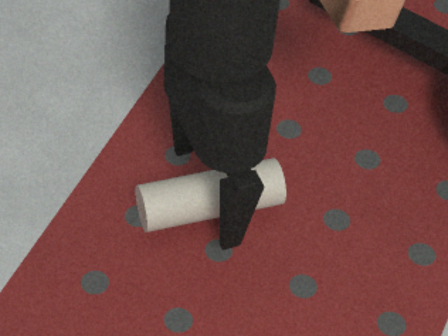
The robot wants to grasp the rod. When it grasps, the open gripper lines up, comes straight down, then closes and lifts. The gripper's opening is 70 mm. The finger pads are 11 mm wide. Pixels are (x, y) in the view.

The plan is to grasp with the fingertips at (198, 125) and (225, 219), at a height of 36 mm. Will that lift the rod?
No.
